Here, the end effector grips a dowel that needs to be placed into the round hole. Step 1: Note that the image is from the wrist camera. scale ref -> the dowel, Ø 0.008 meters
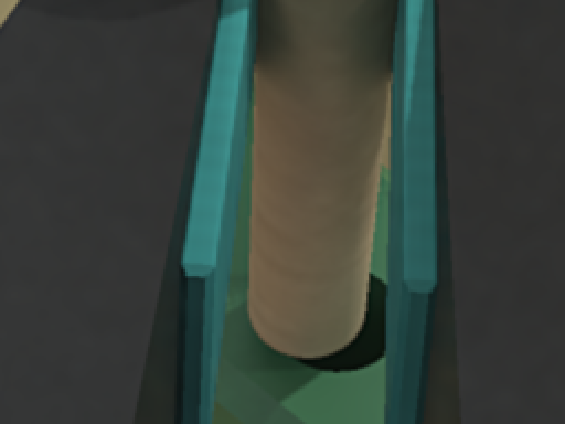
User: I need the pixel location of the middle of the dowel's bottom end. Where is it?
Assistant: (306, 306)

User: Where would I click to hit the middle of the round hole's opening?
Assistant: (337, 318)

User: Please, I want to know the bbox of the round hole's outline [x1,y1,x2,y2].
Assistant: [273, 265, 402, 372]

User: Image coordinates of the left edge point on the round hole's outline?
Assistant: (273, 317)

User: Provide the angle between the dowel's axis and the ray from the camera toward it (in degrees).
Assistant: 31

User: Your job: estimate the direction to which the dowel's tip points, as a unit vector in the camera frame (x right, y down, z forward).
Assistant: [-0.02, 0.54, 0.84]

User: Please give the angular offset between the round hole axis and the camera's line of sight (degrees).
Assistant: 34

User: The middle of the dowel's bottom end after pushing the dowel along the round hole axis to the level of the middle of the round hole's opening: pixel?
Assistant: (306, 322)

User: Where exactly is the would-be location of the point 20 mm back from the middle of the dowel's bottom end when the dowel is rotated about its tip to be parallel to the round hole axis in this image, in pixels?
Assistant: (306, 125)

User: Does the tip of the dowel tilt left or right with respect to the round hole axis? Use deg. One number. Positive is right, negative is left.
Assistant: -2

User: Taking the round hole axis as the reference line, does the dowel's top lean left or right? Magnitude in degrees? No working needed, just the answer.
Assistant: 2° right

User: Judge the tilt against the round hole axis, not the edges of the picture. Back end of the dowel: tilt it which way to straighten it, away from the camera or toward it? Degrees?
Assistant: Away from the camera, 3°

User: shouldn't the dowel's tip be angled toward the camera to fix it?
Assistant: yes
